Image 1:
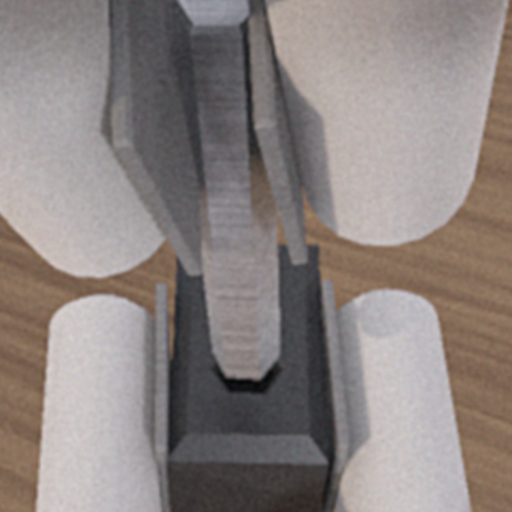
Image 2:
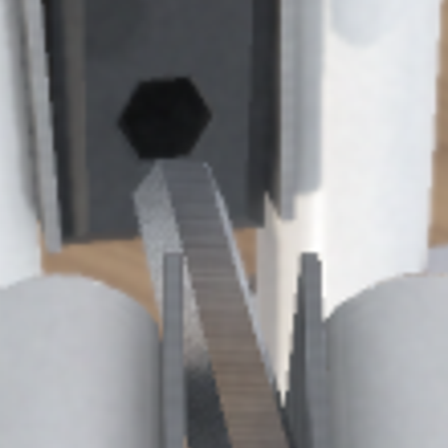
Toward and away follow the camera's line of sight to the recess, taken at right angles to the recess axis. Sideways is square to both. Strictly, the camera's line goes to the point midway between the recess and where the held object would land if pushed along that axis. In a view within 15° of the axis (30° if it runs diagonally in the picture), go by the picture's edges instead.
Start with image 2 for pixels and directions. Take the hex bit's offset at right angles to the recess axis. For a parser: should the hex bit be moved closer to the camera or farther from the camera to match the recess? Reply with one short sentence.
It should be moved closer to the camera.
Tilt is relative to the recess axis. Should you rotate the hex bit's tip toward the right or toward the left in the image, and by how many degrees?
Toward the left, 4°
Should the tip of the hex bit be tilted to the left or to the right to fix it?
The tip should be tilted to the left.
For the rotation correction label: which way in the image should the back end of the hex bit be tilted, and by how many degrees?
Right, 4°
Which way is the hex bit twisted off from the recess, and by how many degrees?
Clockwise, 6°
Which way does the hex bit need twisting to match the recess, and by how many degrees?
Counterclockwise, 6°
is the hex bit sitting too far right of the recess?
no
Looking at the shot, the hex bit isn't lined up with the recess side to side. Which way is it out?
Left
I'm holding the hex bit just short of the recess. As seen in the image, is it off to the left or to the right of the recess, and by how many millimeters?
To the left, 1 mm
